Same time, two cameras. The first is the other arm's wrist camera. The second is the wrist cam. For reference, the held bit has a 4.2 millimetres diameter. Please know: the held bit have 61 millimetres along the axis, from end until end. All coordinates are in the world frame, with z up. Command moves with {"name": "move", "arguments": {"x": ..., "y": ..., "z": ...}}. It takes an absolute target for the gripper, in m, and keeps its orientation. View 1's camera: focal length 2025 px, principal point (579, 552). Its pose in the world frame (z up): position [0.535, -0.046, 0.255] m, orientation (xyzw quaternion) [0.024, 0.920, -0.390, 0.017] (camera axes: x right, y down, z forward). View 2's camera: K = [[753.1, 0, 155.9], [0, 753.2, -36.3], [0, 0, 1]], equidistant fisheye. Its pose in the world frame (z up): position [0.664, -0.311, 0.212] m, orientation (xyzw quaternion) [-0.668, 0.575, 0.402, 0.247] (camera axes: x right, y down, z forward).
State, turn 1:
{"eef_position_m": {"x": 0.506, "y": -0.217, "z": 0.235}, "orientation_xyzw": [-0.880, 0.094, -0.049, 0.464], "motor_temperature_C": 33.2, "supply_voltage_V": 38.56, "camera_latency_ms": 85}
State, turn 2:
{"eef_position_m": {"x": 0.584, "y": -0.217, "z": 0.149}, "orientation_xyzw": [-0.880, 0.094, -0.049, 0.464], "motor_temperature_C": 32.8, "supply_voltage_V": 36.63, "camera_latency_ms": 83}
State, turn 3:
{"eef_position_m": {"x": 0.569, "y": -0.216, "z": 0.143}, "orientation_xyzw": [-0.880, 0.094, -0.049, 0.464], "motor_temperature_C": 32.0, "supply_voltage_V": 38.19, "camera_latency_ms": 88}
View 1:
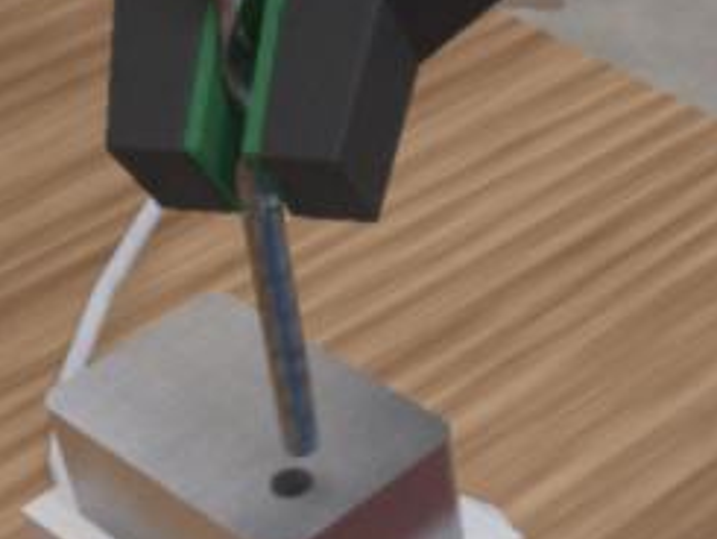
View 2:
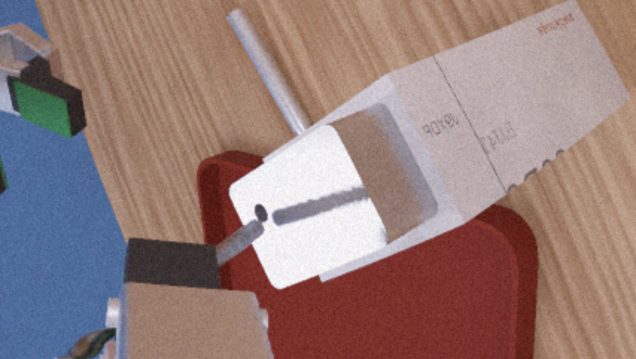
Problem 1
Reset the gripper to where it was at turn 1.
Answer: {"name": "move", "arguments": {"x": 0.506, "y": -0.217, "z": 0.235}}
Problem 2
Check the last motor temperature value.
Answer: 32.0 C
